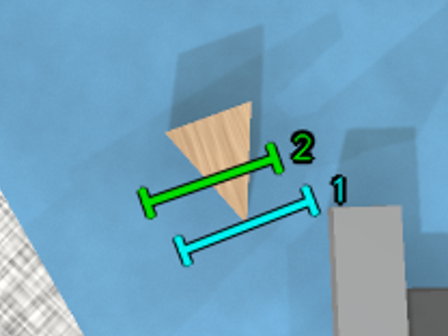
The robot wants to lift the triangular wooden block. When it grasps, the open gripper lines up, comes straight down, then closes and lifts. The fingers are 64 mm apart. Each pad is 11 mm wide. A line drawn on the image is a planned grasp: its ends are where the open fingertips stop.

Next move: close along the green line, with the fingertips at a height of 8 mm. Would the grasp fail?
No.
